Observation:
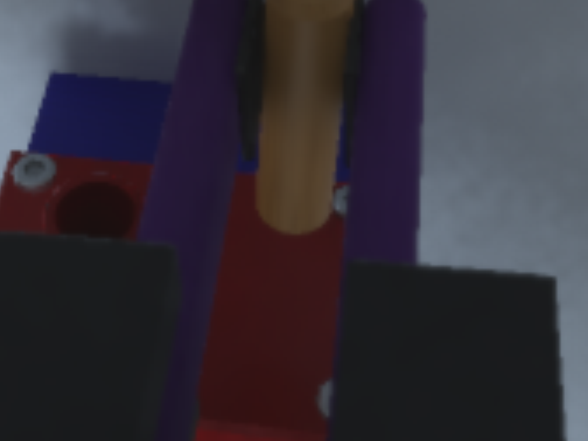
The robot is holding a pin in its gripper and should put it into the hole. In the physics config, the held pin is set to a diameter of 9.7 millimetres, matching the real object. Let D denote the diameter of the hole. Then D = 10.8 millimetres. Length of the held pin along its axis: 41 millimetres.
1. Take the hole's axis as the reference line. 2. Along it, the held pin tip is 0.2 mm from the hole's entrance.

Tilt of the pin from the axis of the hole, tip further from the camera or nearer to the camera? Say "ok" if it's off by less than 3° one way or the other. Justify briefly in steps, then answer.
If it were straight, the pin would be seen about 37° from end-on
It's seen about 37° from end-on
Its rear end leans 37 - 37 = 0°
Answer: ok
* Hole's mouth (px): (94, 213)
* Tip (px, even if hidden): (293, 209)
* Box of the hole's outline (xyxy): [54, 181, 135, 247]
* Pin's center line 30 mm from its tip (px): (305, 51)
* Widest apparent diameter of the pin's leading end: 54 px
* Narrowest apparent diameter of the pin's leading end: 43 px
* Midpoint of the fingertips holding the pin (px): (309, 23)
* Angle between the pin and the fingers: 88°
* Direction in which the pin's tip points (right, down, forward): [0.03, 0.72, 0.69]
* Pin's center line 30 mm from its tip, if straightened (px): (298, 50)
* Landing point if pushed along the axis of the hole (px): (293, 210)
